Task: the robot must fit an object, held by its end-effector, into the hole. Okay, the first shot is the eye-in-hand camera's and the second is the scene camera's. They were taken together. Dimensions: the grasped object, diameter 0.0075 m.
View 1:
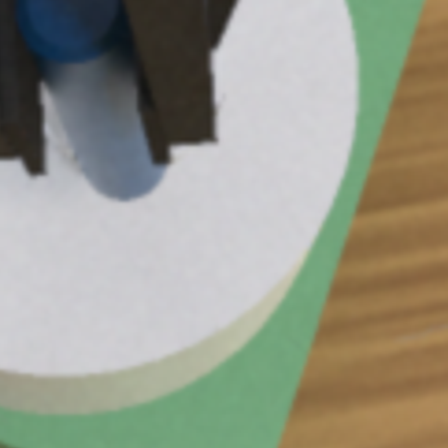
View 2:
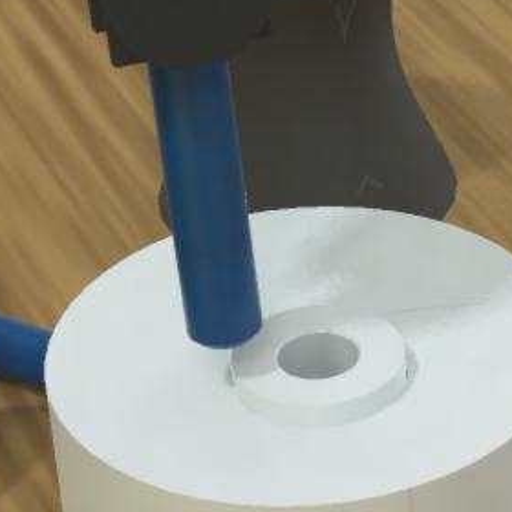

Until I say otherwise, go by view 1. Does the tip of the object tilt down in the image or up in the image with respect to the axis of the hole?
up
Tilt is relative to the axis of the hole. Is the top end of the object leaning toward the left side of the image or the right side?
Left side
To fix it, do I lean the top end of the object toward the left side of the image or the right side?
Right side
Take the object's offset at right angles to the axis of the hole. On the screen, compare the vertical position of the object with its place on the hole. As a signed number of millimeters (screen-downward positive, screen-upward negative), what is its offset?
+8.9 mm
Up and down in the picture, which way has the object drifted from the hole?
Down
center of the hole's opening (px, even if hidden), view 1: [127, 71]
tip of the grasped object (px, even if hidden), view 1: [125, 159]
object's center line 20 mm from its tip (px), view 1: [107, 106]
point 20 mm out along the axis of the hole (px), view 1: [131, 1]
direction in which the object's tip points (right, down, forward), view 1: [0.16, 0.14, 0.98]
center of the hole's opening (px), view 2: [317, 353]
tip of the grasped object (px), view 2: [226, 334]
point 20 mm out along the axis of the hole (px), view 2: [305, 180]
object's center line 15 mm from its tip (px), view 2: [206, 198]
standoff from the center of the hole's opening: 0.0040 m
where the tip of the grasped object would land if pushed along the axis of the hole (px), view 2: [229, 367]
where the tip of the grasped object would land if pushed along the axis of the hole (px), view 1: [124, 170]
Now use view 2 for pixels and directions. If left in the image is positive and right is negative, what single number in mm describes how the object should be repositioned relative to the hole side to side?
-8.8 mm
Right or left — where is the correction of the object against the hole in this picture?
Right
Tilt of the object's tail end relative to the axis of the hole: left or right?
left
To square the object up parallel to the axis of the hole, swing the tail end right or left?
right
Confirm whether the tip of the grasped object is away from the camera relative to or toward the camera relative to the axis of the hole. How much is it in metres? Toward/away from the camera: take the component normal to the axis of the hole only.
0.0011 m toward
